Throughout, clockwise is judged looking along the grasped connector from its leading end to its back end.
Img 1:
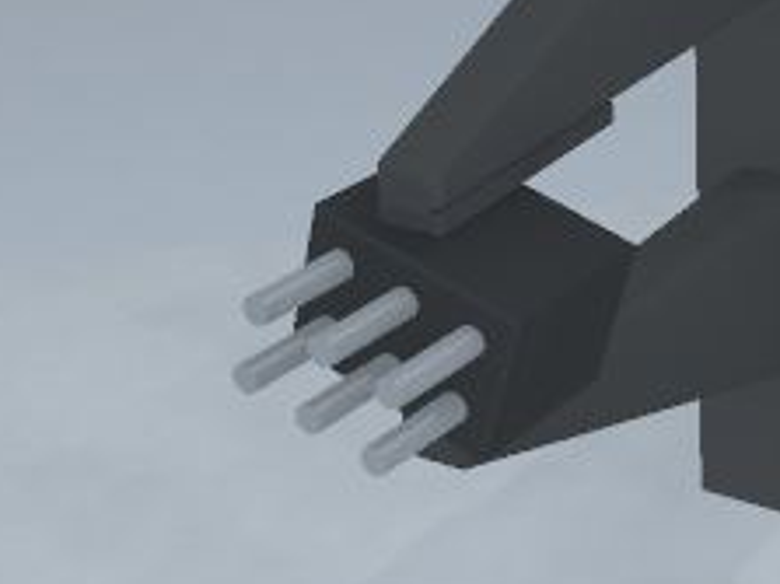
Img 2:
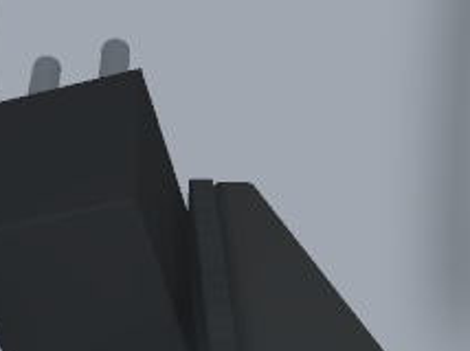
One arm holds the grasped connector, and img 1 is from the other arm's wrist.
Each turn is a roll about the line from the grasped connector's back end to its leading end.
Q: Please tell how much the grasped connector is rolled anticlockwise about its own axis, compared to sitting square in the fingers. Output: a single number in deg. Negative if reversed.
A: -17
